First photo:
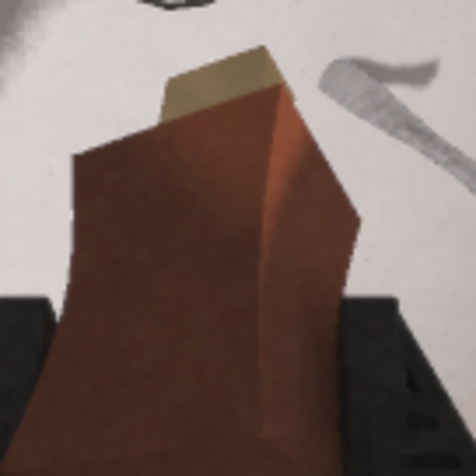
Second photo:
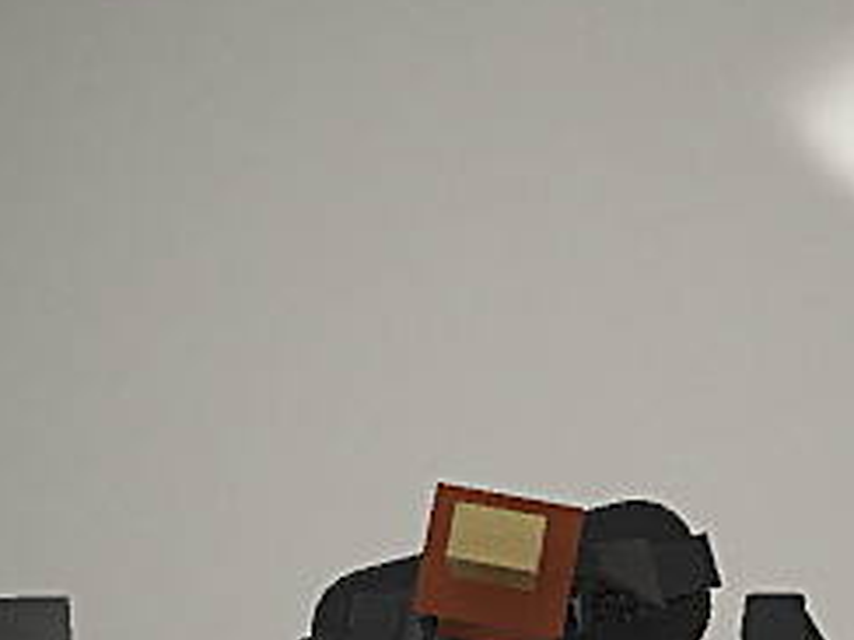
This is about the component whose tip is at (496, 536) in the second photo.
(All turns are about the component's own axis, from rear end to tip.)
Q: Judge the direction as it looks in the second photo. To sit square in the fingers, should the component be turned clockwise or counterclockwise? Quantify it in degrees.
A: 25° counterclockwise
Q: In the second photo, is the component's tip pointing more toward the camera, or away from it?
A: Toward
